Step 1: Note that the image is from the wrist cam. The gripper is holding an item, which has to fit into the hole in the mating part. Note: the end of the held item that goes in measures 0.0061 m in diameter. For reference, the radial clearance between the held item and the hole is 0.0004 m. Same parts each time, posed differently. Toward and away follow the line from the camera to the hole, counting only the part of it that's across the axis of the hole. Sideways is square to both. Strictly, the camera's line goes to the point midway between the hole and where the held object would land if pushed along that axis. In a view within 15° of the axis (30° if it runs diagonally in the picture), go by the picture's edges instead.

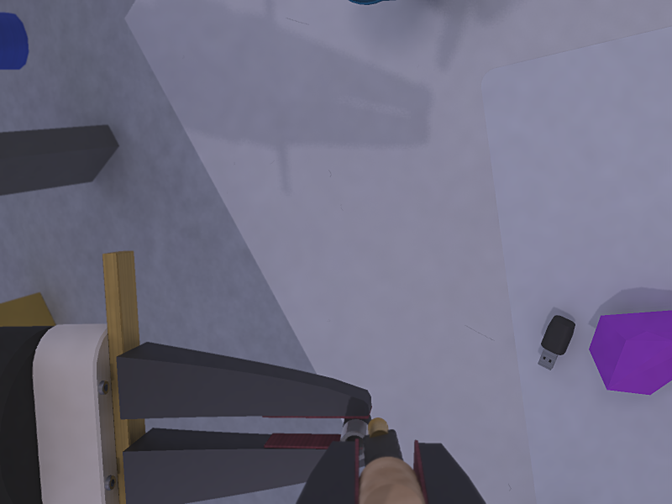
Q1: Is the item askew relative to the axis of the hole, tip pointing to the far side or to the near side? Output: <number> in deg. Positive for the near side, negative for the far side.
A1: -4
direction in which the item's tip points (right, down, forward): [0.02, 0.02, 1.00]
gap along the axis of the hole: 9.4 mm

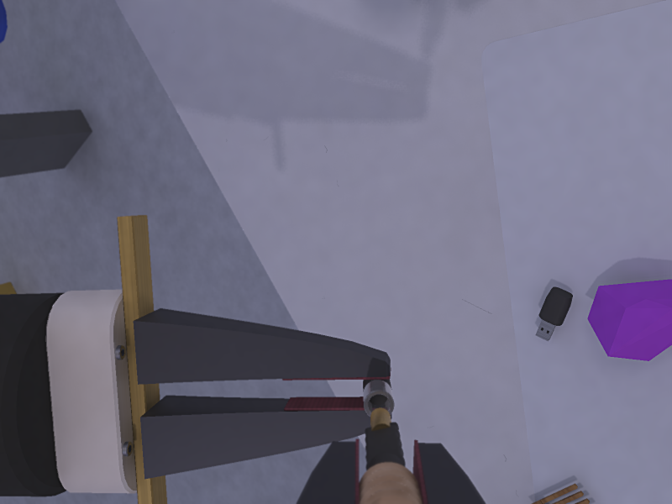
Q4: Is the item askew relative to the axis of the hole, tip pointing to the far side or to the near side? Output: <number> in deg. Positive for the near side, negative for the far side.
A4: 0
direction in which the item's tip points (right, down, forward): [0.03, -0.07, 1.00]
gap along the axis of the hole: 11.1 mm

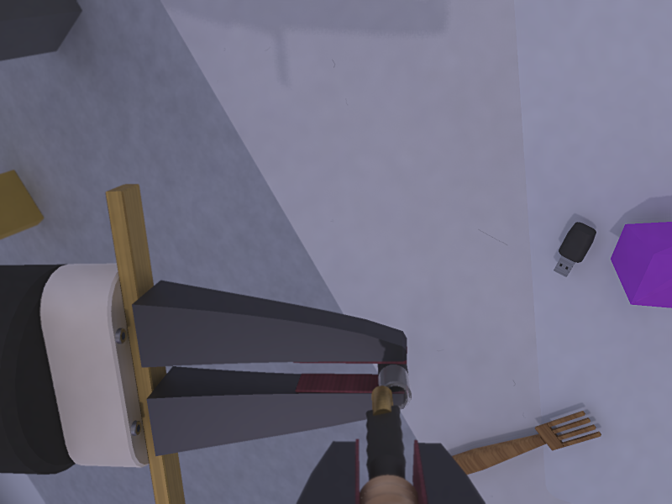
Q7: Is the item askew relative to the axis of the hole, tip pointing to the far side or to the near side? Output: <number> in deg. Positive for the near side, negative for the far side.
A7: 0
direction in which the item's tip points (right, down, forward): [0.04, -0.27, 0.96]
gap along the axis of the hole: 2.1 mm

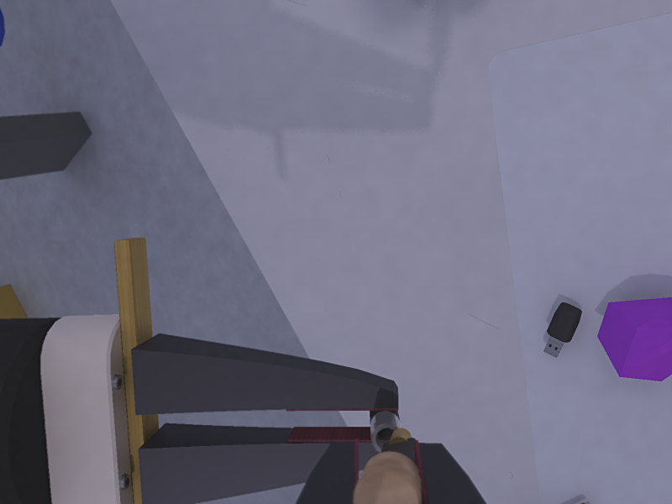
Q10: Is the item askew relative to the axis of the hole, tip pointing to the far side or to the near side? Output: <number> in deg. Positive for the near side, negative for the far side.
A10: -11
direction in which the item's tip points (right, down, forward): [0.15, 0.10, 0.98]
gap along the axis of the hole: 3.8 mm

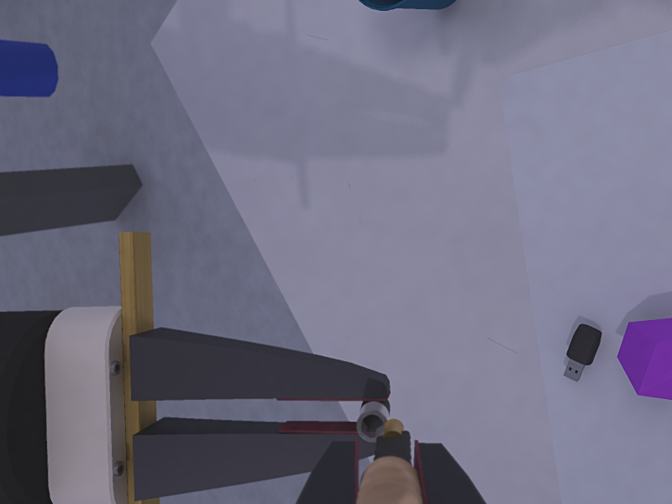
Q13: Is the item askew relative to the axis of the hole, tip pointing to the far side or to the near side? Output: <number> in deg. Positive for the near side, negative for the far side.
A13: 0
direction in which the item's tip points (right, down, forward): [0.11, 0.03, 0.99]
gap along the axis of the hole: 1.5 mm

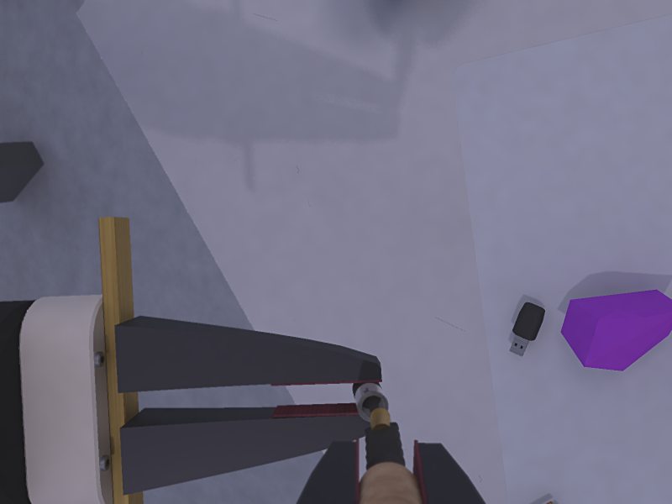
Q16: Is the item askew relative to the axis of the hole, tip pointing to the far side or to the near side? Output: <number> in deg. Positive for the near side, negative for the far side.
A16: 2
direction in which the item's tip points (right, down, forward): [0.03, -0.07, 1.00]
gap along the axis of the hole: 6.8 mm

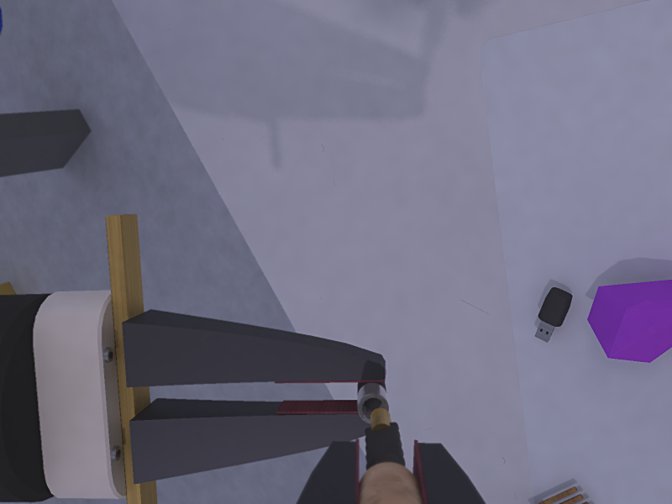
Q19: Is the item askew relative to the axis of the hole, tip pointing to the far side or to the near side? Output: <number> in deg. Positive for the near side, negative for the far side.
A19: 0
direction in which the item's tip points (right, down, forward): [0.03, -0.07, 1.00]
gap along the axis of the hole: 6.3 mm

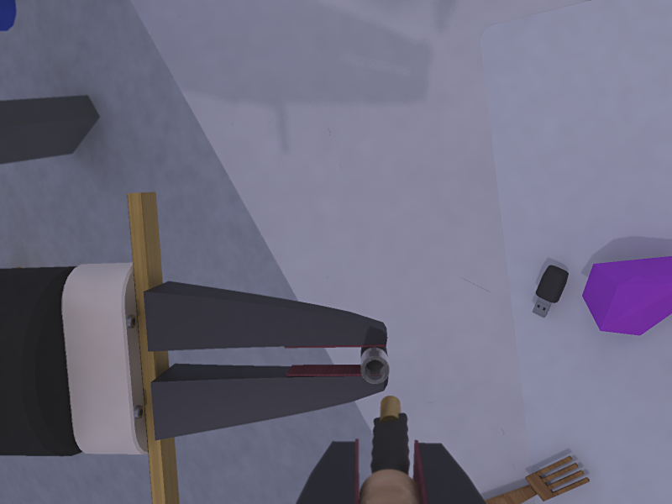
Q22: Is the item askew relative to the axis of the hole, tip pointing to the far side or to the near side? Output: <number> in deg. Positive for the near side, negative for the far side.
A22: 5
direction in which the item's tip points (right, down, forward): [0.09, -0.18, 0.98]
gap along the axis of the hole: 23.3 mm
